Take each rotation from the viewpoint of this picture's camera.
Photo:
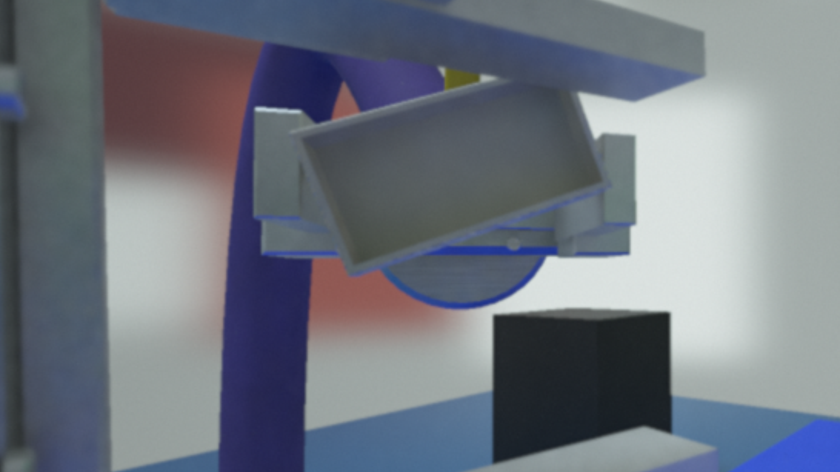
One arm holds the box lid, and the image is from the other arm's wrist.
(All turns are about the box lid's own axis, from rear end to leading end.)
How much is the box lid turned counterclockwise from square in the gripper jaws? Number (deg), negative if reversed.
21

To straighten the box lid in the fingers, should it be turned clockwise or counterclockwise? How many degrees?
21° clockwise
